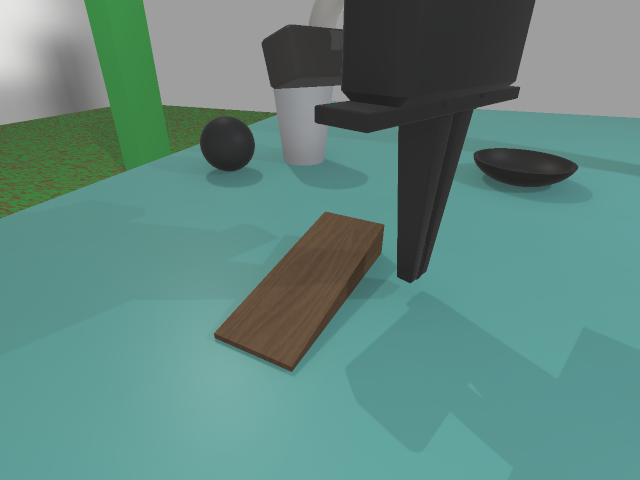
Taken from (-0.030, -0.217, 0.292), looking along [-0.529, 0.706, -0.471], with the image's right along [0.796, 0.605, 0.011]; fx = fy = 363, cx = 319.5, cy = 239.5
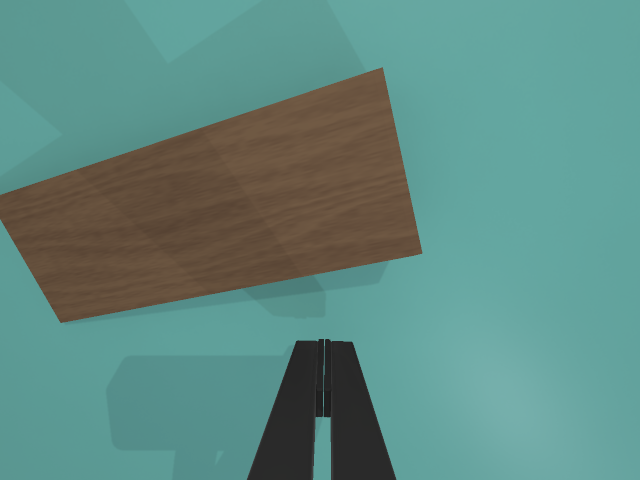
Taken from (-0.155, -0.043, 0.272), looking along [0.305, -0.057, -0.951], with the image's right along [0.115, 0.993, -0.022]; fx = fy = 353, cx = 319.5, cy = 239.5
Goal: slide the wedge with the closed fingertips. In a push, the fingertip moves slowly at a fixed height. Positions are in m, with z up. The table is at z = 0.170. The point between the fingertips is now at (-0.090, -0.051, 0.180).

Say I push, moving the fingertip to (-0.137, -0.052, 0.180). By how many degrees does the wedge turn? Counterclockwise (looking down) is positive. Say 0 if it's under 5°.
19

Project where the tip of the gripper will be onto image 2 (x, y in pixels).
(304, 200)

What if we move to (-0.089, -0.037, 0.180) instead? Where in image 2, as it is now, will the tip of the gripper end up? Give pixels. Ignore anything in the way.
(371, 350)

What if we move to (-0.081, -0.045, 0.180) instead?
(348, 374)
